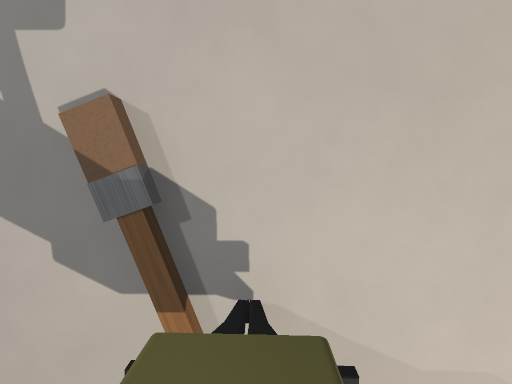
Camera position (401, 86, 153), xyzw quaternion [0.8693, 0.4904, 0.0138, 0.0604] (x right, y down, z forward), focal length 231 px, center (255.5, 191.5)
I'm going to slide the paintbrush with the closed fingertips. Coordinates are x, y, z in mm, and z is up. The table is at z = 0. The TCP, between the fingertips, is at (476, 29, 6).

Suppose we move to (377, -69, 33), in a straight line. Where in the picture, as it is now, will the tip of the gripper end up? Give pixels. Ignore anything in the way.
(7, 271)

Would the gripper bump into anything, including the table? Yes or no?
No
